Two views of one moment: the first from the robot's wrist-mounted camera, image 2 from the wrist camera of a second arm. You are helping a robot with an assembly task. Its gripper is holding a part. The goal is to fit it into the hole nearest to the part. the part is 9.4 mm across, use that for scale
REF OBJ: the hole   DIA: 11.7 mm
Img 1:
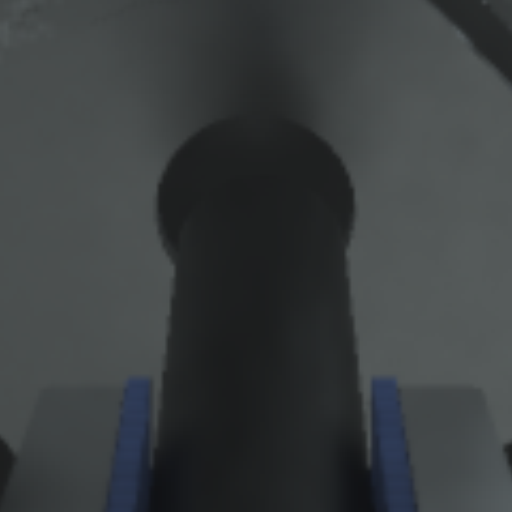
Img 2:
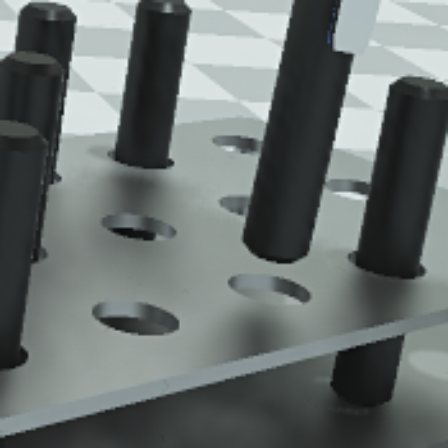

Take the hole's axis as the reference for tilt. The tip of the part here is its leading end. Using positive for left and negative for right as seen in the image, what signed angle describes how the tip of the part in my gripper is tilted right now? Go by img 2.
2°

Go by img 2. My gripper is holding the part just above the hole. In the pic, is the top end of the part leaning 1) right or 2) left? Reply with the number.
1

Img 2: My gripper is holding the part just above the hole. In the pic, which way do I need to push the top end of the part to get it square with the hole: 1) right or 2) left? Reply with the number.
2
